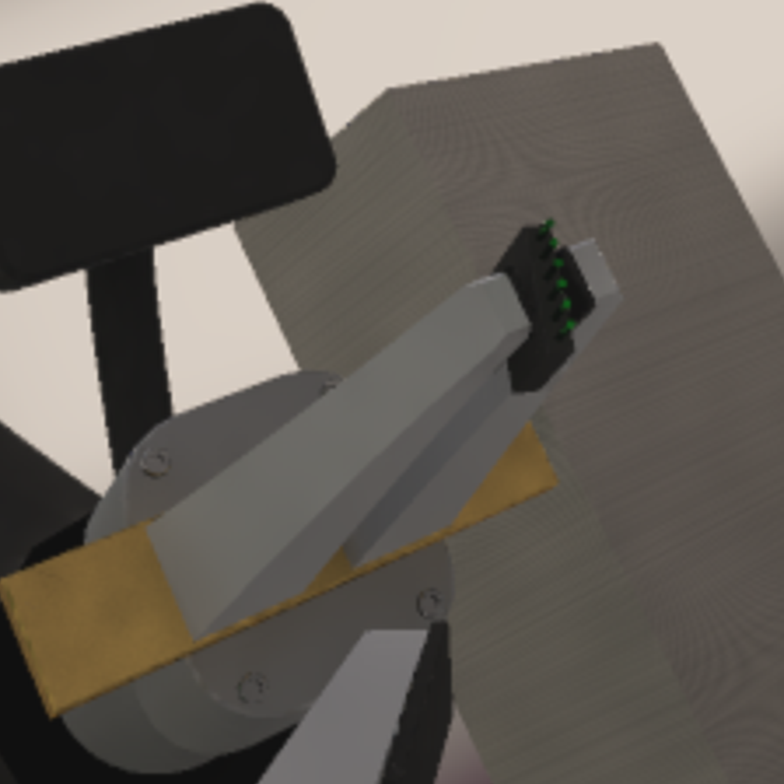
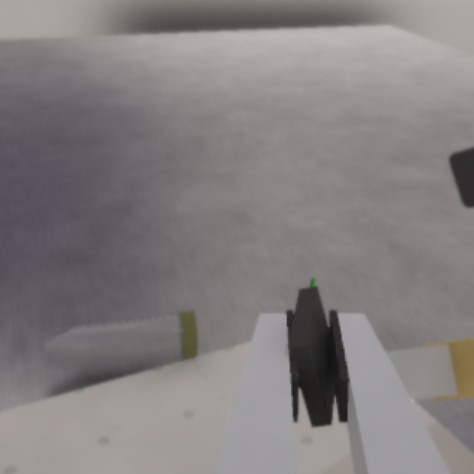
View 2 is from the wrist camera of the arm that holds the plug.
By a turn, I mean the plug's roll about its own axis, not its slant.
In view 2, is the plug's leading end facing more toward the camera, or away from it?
Away
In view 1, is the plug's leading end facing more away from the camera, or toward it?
Toward
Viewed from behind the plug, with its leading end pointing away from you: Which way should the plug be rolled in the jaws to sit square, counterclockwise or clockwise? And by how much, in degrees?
Clockwise, 15.4°
